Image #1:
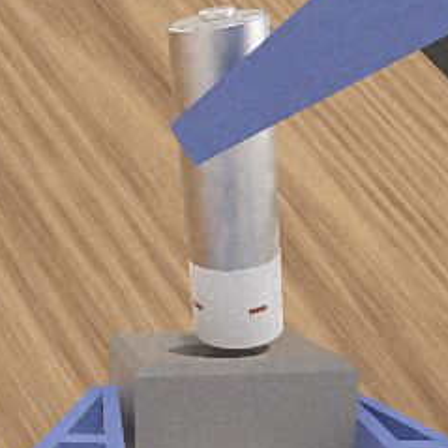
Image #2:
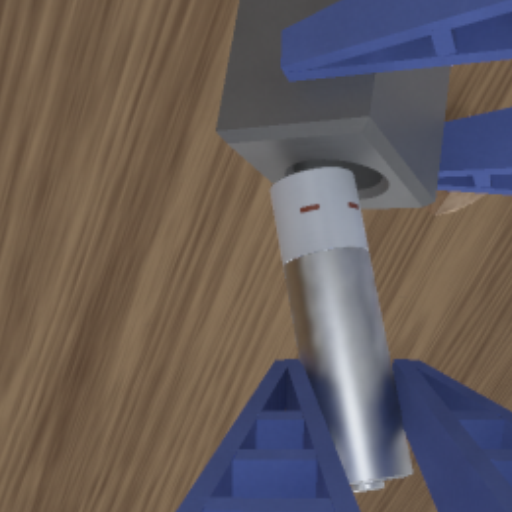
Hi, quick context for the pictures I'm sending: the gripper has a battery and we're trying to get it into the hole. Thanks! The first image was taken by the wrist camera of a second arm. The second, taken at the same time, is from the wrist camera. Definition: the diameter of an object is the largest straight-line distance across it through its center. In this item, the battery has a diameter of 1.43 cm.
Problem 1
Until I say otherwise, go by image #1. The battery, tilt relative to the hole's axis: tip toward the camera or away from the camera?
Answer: Away
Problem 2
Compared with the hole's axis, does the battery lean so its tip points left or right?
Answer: Right
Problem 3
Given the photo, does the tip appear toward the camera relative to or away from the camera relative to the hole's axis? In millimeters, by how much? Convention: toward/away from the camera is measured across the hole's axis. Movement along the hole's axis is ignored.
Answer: Away, 3.6 mm
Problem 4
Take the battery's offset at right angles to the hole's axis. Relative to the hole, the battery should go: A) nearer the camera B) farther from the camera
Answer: A
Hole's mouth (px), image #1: (213, 345)
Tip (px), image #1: (238, 329)
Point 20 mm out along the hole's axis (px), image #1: (215, 223)
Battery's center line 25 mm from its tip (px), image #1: (228, 187)
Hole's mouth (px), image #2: (336, 180)
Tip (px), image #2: (311, 181)
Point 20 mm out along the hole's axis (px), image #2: (320, 291)
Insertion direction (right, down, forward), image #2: [0.18, -0.96, 0.24]
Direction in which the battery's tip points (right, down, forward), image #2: [-0.14, -0.96, 0.23]
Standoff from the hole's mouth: 2.1 mm
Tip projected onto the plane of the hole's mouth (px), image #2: (312, 170)
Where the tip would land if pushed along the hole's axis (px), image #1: (238, 342)
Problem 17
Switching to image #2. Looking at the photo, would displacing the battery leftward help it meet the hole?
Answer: No
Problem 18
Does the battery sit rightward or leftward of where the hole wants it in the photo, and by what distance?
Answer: Leftward, 4.2 mm
